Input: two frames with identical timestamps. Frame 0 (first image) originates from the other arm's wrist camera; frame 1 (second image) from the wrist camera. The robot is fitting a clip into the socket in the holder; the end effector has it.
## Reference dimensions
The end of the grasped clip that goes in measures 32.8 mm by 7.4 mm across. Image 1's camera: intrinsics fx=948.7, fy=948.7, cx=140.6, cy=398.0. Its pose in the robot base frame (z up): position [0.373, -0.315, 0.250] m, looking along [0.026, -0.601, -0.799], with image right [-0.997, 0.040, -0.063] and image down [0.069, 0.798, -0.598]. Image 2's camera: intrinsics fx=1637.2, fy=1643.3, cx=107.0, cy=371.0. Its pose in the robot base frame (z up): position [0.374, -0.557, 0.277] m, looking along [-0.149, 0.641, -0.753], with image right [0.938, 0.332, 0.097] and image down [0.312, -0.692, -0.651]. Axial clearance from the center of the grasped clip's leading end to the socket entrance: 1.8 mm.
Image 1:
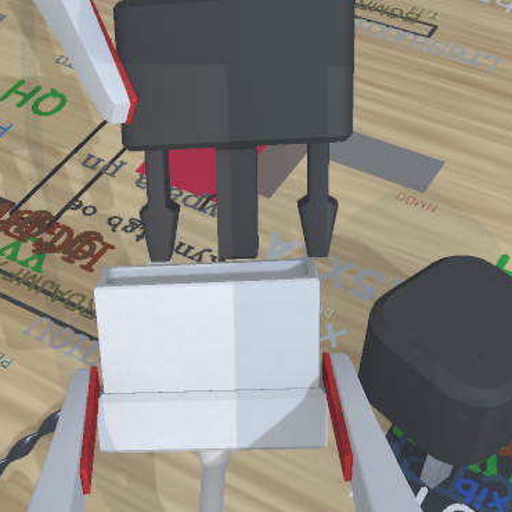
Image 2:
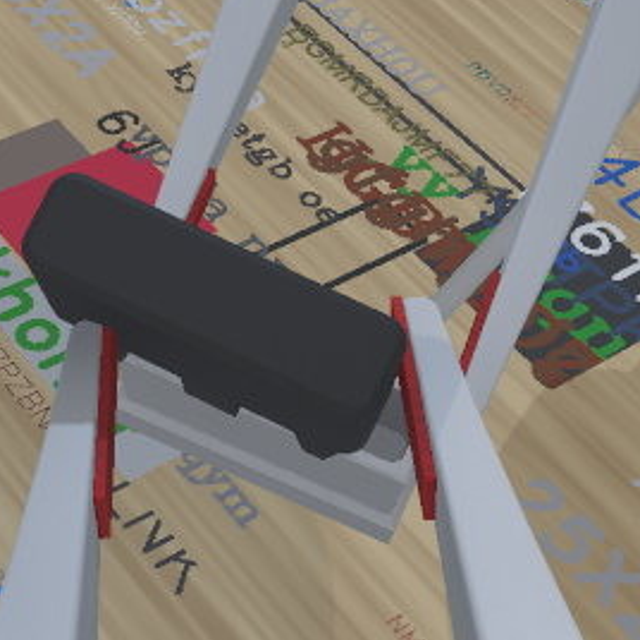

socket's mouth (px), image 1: (206, 272)
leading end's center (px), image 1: (238, 254)
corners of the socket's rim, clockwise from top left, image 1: (109, 268), (306, 260), (309, 276), (103, 284)
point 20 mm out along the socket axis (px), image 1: (200, 152)
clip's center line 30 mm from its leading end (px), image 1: (234, 68)
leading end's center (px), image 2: (224, 377)
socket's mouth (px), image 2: (279, 375)
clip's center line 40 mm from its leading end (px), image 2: (210, 293)
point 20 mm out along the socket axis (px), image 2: (286, 325)
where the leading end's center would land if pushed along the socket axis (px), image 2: (224, 381)
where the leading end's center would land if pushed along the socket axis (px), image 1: (239, 264)
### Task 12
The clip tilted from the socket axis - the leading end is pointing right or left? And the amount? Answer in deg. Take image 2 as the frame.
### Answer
right, 2 degrees
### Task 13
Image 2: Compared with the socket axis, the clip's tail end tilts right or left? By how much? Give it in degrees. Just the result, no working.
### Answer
left, 2 degrees
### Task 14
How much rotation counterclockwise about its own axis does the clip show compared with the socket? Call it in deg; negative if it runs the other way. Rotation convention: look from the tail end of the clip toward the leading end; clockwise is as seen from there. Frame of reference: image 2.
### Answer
-2
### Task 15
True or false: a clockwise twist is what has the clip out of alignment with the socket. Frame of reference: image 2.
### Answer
True
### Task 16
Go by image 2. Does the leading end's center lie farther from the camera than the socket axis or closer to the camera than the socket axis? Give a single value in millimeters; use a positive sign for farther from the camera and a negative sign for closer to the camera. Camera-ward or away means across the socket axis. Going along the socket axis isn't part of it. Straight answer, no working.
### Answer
-1
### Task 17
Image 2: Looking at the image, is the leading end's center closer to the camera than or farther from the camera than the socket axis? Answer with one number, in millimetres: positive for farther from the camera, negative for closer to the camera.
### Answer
-1
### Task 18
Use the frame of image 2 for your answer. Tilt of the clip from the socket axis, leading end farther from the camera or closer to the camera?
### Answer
farther
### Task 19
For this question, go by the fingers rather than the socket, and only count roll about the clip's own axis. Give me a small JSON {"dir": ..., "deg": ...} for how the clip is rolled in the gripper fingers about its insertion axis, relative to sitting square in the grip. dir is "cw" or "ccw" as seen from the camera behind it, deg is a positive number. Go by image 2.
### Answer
{"dir": "cw", "deg": 30}
